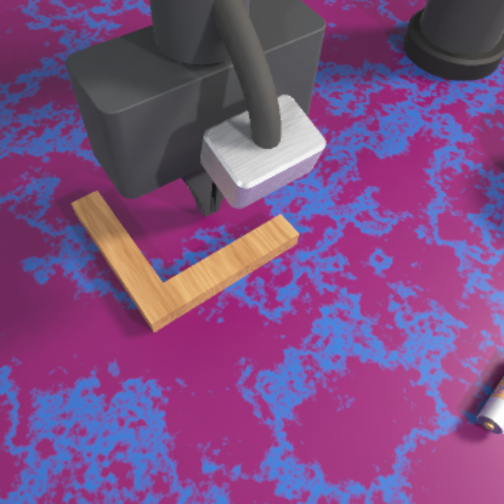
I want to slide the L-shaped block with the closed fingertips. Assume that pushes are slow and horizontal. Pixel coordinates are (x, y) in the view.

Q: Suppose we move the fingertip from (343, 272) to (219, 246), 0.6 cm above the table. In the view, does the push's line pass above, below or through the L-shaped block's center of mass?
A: Above it

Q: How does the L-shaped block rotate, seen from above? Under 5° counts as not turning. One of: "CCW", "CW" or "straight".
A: CCW
